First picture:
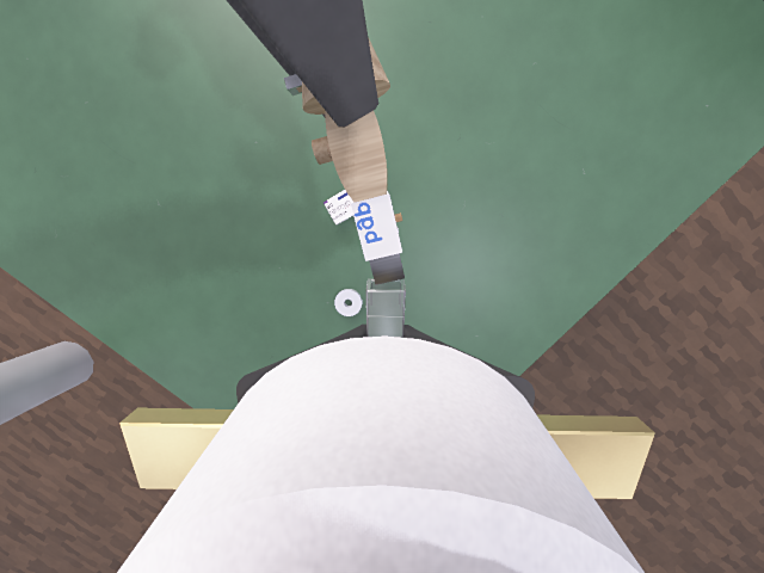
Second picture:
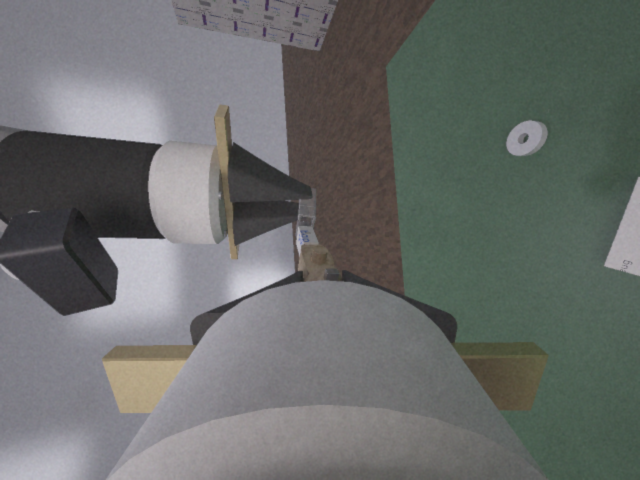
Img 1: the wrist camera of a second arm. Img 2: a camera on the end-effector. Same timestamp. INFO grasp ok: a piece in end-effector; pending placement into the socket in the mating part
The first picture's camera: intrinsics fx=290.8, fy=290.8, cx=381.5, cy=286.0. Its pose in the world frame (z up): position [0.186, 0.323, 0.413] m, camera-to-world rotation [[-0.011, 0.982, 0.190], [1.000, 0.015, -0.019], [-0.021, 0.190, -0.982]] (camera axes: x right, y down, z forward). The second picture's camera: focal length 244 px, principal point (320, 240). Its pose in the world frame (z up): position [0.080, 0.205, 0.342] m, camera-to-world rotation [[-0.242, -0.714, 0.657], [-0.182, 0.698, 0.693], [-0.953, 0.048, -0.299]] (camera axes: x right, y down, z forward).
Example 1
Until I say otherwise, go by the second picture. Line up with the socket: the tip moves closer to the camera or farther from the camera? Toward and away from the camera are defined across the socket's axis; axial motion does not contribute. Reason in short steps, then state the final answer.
The second picture: tip at (301, 228), socket at (306, 223)
The first picture: tip at (390, 279), socket at (385, 284)
Let g be the gap along the axis, d the offset away from the second picture's camera, and s the offset to the right in the second picture
s ≈ -3.0 mm
In the second picture it looks 3.3 mm out along the axis: 0.66 g + 0.75 d + 0.01 s = 3.3
In the first picture it looks 1.9 mm out along the axis: 0.91 g + 0.03 d + 0.42 s = 1.9
Solving: g = 3.4 mm, d = 1.4 mm
So: Closer
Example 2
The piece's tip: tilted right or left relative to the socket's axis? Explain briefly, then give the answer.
Tip at (301, 228)
50 mm back along its center line: (316, 271)
If it were straight, that would be at (297, 285)
The difference has a component of 17.4 px right
At about 1.76 px/mm, that's 17.4 / 1.76 = 9.9 mm
Its tail end leans asin(9.9 / 50) = 11° that way, so its tip points left
So: Left
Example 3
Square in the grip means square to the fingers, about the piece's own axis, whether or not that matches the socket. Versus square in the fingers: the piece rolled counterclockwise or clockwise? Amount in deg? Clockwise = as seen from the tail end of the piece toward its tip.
Clockwise, 10°
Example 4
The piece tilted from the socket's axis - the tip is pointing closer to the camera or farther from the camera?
Farther
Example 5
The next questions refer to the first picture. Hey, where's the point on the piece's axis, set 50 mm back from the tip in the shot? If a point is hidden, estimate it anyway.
(357, 143)
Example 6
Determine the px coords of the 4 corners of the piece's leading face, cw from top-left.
(377, 280), (403, 274), (404, 278), (376, 285)
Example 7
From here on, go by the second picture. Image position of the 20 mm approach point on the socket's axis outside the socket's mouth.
(305, 243)
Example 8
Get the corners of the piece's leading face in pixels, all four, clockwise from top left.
(297, 221), (307, 221), (306, 234), (295, 234)
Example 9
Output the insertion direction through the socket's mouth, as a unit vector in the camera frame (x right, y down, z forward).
[0.00, -0.70, 0.71]
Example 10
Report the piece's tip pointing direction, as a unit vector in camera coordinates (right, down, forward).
[-0.22, -0.52, 0.82]
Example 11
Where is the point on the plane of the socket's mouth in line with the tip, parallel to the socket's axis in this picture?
(302, 225)
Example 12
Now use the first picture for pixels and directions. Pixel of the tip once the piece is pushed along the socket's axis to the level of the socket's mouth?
(390, 287)
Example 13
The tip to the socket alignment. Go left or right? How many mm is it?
Left, 1.7 mm
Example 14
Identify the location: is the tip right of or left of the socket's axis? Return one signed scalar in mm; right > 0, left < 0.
1.7
